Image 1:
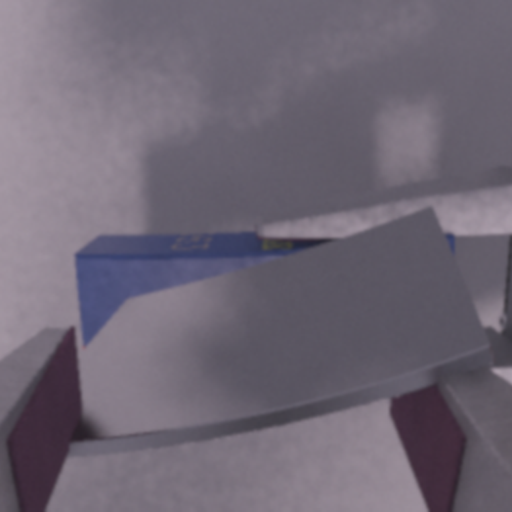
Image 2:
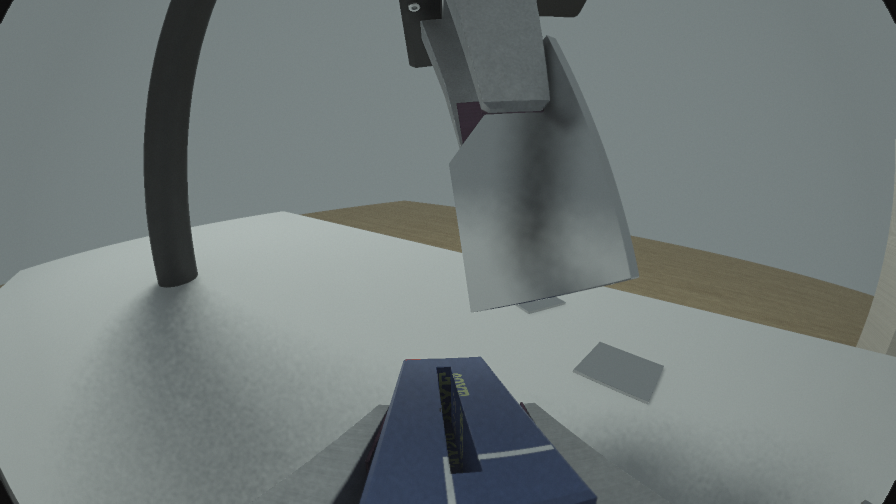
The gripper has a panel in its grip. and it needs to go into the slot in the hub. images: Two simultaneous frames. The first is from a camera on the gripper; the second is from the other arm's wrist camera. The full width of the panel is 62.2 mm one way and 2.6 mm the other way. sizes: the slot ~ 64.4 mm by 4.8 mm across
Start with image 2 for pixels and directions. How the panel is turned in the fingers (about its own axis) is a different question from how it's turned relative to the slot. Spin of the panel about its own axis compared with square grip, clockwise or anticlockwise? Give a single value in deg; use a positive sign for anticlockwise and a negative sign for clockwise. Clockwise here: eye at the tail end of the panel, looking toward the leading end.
20.7
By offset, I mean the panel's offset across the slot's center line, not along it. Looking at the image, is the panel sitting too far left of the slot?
No
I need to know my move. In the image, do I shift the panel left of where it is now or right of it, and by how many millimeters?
Left of it, 19.1 mm
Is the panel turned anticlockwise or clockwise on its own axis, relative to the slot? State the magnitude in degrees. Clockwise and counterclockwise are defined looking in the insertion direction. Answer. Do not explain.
16.9° anticlockwise
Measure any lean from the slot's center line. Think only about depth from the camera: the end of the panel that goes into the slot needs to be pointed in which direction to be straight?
Away from the camera
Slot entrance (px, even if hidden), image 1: (273, 317)
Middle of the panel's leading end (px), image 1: (275, 265)
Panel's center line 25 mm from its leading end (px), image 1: (255, 323)
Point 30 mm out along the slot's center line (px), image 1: (271, 370)
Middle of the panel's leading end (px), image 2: (529, 302)
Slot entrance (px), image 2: (450, 399)
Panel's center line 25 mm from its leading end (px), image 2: (511, 203)
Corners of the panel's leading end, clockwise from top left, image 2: (471, 312), (630, 279), (639, 277), (478, 311)
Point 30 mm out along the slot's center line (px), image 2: (447, 276)
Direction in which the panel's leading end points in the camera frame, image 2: [0.13, 0.97, -0.21]
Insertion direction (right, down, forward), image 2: [0.02, 0.99, -0.11]
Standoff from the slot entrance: 23.4 mm
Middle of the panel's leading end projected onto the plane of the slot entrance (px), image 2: (528, 395)
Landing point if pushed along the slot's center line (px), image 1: (276, 238)
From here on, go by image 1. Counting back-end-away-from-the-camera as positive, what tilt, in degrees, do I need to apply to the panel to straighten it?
-6.5 degrees
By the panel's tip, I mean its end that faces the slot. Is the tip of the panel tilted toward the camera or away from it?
toward
